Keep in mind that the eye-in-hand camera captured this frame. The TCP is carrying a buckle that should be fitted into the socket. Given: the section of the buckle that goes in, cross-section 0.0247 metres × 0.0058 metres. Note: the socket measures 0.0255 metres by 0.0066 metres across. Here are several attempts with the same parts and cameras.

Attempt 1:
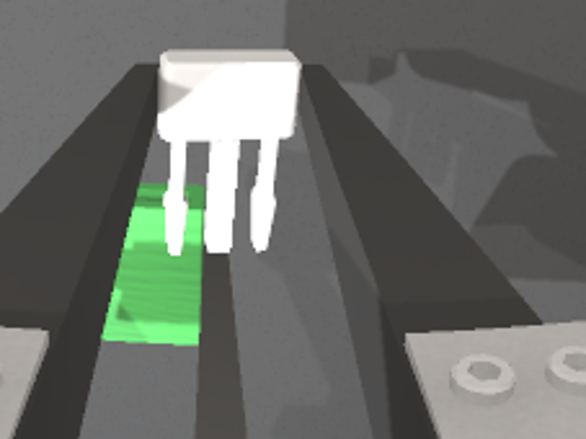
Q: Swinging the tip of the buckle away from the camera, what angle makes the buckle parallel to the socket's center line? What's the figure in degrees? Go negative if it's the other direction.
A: -4
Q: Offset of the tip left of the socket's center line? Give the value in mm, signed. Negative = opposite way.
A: -18.6
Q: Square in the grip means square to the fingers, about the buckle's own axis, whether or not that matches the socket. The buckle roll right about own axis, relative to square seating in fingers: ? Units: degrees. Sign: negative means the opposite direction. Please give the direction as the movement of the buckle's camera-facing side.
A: 12
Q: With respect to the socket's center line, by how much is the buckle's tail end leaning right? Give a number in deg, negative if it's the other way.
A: 2
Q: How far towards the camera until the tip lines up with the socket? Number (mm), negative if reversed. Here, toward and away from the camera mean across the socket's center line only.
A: -26.6
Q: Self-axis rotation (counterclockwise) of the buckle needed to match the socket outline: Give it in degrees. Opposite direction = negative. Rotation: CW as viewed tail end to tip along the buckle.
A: -12

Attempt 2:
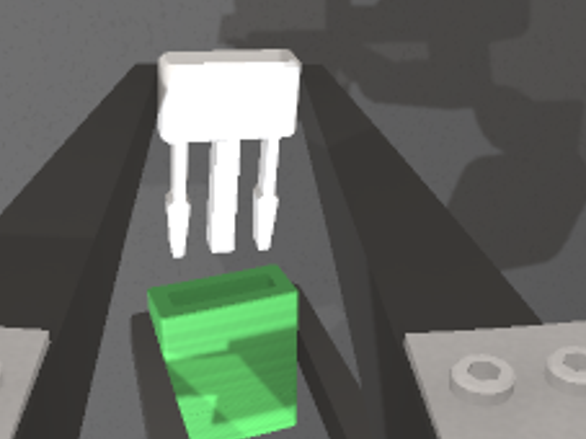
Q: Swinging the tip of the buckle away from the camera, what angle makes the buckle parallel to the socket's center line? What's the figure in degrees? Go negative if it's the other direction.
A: -6
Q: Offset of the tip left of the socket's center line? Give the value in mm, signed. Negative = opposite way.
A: 0.1
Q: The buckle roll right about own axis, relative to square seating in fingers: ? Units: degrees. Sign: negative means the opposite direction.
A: 13
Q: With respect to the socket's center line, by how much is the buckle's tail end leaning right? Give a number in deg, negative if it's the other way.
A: 5
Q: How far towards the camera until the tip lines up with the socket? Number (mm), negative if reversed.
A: -0.3
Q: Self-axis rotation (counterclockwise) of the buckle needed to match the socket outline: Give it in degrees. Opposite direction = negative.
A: 6

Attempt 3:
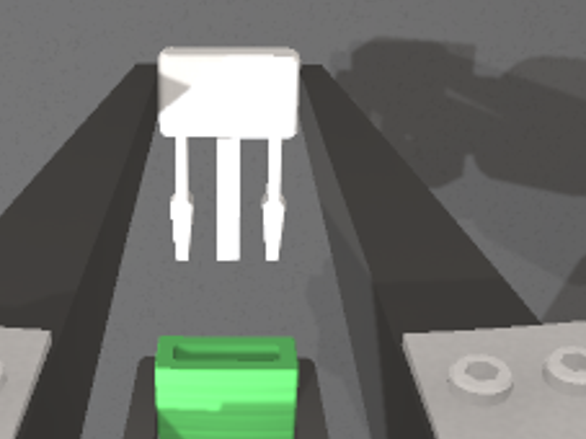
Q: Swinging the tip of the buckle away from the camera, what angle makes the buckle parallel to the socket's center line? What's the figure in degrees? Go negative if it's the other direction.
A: 0
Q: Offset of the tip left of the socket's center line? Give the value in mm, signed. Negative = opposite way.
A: 0.0
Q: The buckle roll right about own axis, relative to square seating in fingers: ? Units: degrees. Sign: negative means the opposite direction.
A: 0
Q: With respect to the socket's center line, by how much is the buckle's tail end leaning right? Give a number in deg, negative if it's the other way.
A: 0
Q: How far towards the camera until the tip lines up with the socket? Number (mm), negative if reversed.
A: 0.0
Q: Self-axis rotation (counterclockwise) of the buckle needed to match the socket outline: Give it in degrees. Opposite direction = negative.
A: 0

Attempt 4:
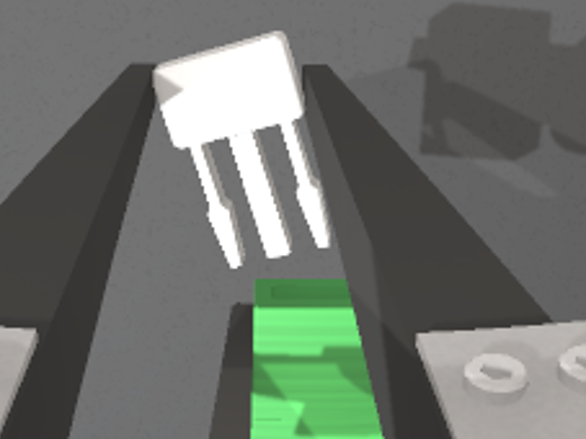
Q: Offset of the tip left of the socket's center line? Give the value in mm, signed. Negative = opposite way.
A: 11.0
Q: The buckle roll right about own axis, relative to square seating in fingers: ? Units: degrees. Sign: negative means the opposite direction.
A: -9
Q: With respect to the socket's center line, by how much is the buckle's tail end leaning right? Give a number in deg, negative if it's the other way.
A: -18
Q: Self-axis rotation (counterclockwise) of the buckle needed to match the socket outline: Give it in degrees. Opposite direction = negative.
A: 7

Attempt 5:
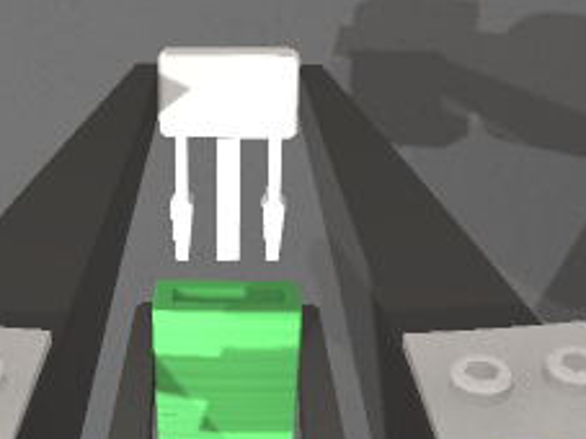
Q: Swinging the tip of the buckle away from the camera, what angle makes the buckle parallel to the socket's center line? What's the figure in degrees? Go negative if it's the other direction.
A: 0
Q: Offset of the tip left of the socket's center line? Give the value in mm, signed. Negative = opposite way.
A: 0.0
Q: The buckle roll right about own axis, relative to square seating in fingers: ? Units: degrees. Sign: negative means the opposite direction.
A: 0
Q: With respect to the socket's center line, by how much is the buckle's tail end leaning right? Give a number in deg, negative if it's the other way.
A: 0
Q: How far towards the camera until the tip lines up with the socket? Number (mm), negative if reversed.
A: -0.1
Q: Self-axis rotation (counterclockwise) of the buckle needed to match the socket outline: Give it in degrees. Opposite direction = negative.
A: 0

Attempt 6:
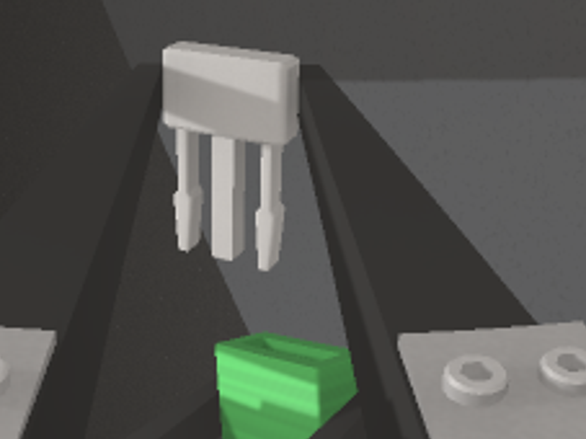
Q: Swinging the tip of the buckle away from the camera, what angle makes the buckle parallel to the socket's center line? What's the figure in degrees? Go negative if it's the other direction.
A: -21
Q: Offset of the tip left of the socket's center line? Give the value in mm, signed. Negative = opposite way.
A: 11.6
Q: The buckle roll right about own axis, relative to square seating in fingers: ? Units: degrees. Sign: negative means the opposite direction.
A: -26
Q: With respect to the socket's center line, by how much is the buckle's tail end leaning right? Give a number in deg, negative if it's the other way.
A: 5
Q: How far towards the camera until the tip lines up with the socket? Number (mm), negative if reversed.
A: 14.9
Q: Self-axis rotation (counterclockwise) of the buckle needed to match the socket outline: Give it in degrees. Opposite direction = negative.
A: -27

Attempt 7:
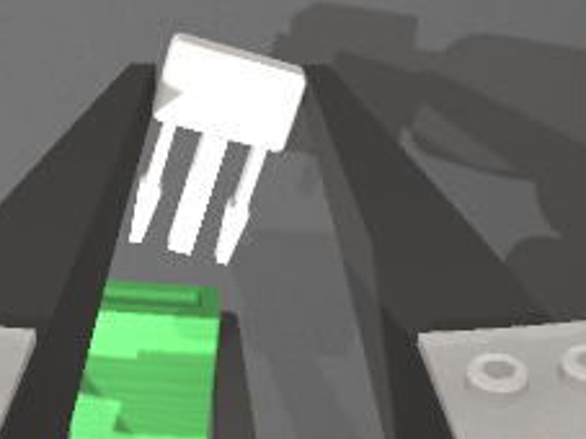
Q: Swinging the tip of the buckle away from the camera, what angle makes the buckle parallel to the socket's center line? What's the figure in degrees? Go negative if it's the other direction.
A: -2
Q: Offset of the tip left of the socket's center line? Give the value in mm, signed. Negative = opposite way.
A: -6.7
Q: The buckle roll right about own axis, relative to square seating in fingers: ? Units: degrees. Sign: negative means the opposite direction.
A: 3
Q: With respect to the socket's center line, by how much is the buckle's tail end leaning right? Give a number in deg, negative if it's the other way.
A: 12
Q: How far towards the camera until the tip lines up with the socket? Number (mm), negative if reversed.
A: 2.5
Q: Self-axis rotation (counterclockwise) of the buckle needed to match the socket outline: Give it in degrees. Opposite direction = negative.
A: 0

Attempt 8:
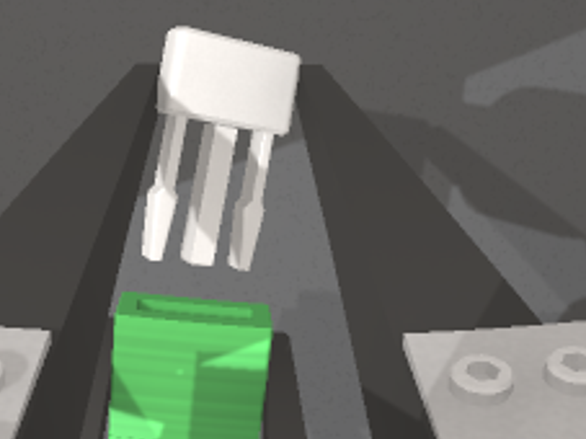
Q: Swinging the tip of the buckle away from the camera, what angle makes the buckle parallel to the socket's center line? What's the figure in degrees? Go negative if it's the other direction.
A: 10
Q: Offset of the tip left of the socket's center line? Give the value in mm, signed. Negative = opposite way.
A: 0.7
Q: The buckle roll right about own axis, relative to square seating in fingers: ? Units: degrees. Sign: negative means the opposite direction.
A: 25
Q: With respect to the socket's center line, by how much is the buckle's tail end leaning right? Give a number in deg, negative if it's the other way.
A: 5
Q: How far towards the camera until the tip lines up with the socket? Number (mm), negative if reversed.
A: -5.4
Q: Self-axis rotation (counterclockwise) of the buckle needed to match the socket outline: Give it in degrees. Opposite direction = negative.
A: -23
